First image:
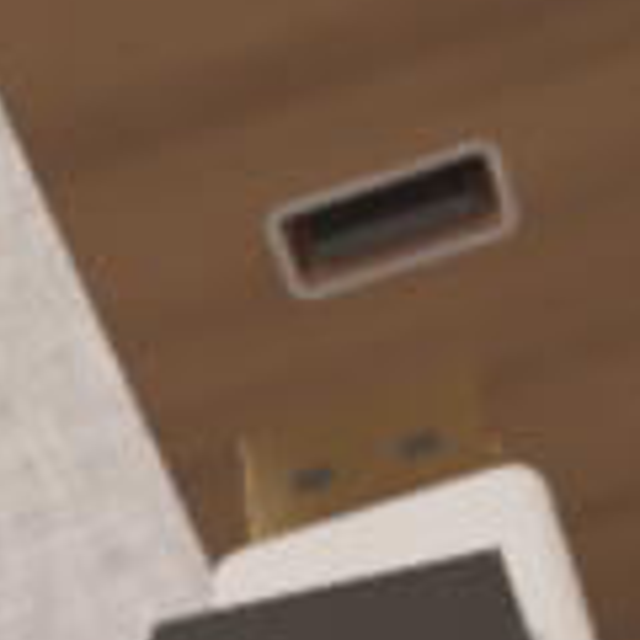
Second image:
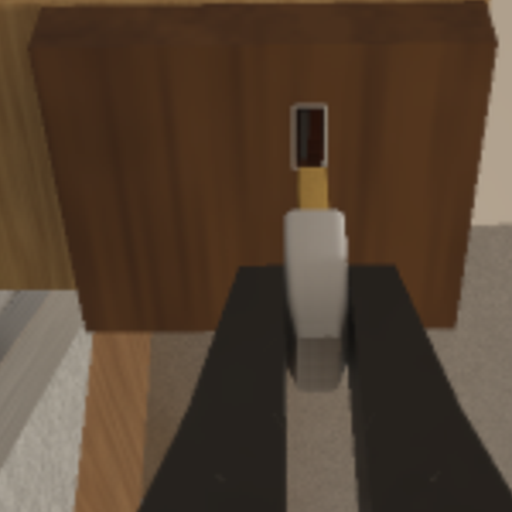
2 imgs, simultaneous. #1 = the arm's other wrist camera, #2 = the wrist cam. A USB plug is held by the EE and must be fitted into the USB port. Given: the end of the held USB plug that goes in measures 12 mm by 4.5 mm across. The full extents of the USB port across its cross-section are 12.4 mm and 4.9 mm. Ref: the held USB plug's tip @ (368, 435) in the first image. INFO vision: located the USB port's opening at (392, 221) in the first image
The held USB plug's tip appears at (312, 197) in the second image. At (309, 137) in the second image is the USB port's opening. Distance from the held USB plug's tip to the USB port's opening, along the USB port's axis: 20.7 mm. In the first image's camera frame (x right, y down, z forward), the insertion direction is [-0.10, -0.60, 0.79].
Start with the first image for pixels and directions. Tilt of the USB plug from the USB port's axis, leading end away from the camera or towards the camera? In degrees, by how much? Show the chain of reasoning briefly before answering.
If it were straight, the USB plug would be seen about 33° from end-on
It's seen about 33° from end-on
Its rear end leans 33 - 33 = 0°
Answer: 0°
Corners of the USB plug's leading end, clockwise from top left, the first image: (239, 437), (471, 361), (495, 434), (269, 507)
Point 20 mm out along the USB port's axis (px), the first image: (435, 405)
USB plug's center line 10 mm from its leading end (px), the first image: (390, 550)
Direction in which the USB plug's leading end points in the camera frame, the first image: [-0.10, -0.60, 0.79]
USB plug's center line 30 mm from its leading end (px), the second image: (317, 337)
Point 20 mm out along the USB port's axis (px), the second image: (312, 212)
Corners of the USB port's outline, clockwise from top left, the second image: (295, 107), (324, 107), (323, 166), (295, 167)
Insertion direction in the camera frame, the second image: [0.00, -0.70, 0.71]
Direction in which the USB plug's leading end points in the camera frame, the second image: [0.00, -0.70, 0.71]
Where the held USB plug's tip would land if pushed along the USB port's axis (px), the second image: (309, 120)
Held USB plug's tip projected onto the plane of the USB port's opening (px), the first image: (332, 241)
